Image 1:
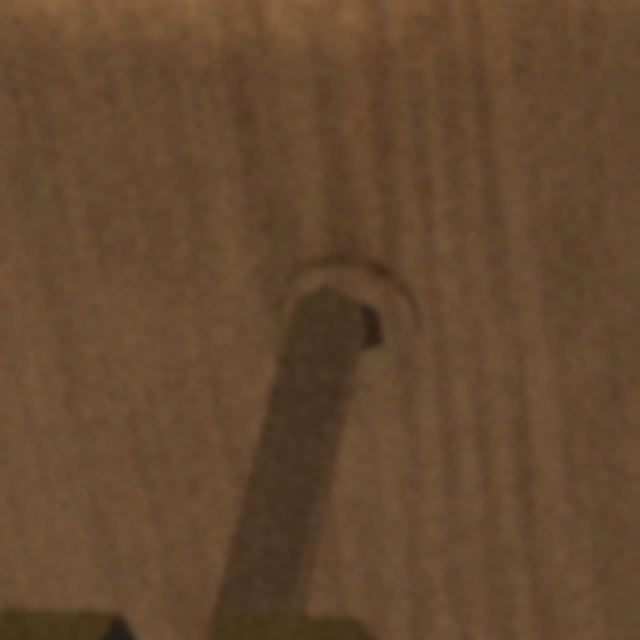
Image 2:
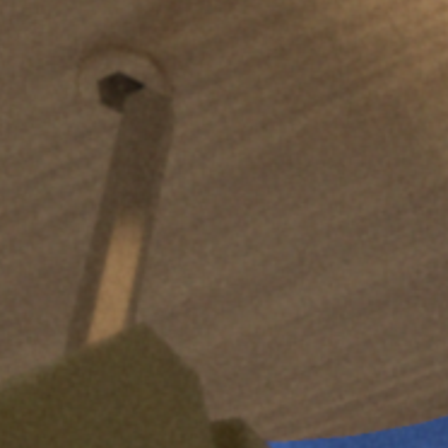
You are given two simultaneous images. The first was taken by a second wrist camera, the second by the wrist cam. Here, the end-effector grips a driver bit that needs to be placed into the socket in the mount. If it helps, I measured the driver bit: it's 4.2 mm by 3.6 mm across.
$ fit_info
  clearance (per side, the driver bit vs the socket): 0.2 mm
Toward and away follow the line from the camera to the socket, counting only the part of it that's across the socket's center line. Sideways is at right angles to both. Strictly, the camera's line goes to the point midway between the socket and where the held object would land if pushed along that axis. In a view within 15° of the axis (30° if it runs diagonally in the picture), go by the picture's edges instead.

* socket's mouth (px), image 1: (346, 325)
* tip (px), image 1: (330, 313)
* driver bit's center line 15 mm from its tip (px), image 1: (289, 485)
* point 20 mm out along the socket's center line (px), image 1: (282, 563)
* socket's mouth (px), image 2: (122, 93)
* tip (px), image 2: (151, 106)
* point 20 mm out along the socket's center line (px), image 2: (68, 253)
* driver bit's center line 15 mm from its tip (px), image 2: (123, 229)
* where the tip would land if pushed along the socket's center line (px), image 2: (160, 78)
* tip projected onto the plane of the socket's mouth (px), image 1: (342, 273)
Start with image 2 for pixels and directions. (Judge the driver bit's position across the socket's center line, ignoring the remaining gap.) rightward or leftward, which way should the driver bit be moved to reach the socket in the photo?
leftward
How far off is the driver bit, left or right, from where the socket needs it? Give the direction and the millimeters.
2 mm right
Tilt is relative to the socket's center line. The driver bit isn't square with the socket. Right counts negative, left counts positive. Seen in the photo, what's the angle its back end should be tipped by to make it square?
3°
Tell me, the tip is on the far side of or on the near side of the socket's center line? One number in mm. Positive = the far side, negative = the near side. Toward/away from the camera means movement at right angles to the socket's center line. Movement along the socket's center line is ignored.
-3
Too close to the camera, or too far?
Too close.
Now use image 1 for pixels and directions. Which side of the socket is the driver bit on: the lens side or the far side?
the lens side
